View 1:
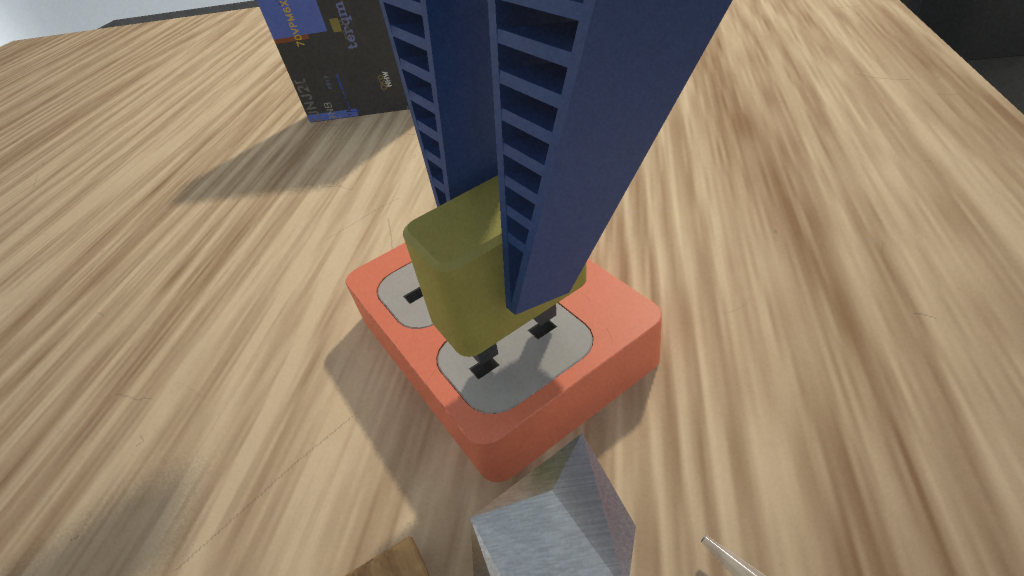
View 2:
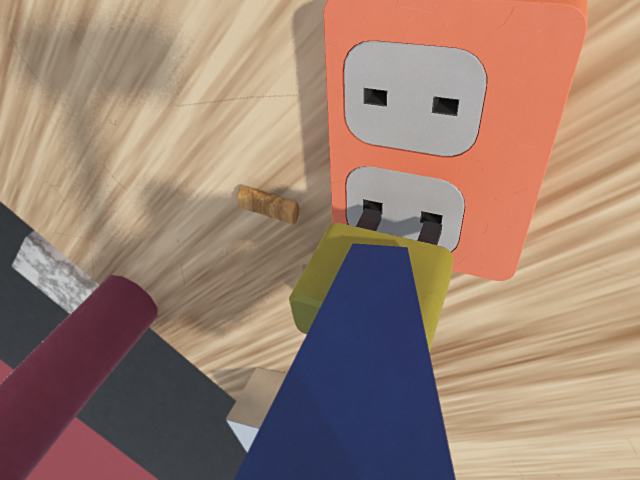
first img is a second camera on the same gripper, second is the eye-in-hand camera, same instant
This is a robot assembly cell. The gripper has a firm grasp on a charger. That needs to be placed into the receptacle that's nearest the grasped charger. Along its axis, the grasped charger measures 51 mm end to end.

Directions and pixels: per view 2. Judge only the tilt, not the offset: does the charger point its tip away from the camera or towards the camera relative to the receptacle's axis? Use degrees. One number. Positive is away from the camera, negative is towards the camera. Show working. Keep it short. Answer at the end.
If it were straight, the charger would be seen about 40° from end-on
It's seen about 46° from end-on
Its tail end leans 46 - 40 = 6° away from the camera, so its tip points towards the camera
=> -6
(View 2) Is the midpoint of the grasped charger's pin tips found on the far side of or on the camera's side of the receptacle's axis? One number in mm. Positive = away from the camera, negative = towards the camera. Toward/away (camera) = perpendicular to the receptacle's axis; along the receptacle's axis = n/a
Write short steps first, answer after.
View 2: tip at (402, 219), receptacle at (401, 212)
View 1: tip at (516, 336), receptacle at (513, 347)
Let g be the gap along the axis, d the offset away from view 2's camera, and s the offset to the right in view 2
s ≈ 1.5 mm
In view 2 it looks 1.9 mm out along the axis: 0.64 g + 0.77 d = 1.9
In view 1 it looks 2.9 mm out along the axis: 0.66 g - 0.74 d + 0.13 s = 2.9
Solving: g = 3.6 mm, d = -0.5 mm
=> -0.5
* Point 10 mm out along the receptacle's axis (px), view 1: (508, 324)
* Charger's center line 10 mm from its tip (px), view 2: (394, 238)
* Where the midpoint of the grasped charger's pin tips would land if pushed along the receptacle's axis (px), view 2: (405, 213)
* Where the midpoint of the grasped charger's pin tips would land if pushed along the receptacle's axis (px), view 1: (517, 344)
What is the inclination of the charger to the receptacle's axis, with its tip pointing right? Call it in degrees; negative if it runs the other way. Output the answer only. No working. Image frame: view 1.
-2
